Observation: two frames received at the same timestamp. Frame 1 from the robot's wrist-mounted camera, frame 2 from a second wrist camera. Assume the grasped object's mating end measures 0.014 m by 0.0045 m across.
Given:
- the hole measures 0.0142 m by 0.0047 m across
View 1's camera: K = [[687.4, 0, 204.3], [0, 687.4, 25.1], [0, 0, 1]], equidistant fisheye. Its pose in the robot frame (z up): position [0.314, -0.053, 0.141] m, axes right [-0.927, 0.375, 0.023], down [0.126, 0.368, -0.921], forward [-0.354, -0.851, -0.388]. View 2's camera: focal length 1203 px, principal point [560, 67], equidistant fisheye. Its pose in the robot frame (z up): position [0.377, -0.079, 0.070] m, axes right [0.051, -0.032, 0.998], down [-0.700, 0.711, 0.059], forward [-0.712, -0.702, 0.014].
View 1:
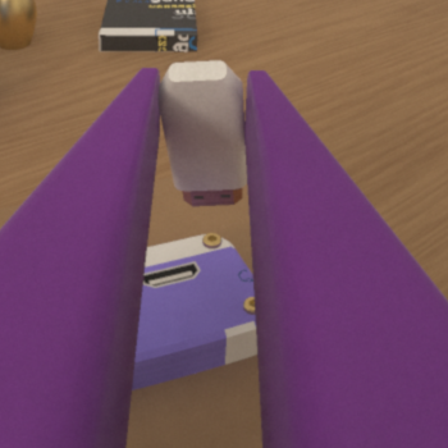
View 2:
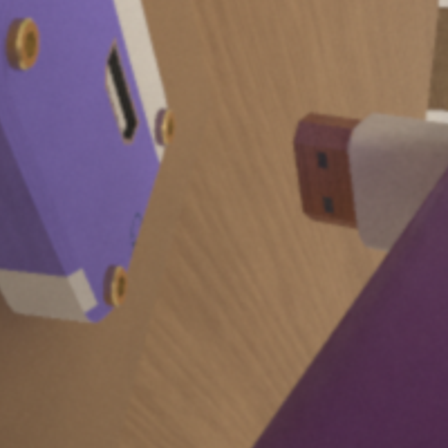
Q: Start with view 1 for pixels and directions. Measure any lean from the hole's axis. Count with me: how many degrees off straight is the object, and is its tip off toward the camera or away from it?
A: 20 degrees, away from the camera.
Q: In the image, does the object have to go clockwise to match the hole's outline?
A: No.
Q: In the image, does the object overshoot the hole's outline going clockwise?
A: Yes.
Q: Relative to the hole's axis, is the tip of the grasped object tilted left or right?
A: Right
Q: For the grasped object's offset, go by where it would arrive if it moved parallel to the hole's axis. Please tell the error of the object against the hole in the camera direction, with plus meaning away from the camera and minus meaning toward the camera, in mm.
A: +3.5 mm
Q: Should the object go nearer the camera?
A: Yes
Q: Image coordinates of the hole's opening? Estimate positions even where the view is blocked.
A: [171, 275]
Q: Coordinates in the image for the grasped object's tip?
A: [213, 198]
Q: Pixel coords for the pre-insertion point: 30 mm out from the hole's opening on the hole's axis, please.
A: [170, 180]
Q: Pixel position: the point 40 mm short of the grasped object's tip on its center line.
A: [199, 87]
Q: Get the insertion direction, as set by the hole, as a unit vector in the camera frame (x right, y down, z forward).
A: [-0.02, 0.92, 0.39]
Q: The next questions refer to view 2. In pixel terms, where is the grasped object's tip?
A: [305, 170]
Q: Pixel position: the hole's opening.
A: [120, 98]
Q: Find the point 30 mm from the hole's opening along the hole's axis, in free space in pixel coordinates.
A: [358, 114]
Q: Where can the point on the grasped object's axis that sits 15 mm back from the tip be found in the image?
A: [411, 187]
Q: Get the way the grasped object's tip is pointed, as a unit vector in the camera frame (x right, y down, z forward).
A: [-0.93, -0.10, 0.35]
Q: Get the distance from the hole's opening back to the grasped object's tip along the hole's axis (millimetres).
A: 22.5 mm
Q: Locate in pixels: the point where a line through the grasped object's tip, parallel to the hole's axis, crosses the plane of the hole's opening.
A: [137, 157]
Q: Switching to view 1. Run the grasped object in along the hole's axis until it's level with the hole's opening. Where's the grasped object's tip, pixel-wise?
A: [210, 267]
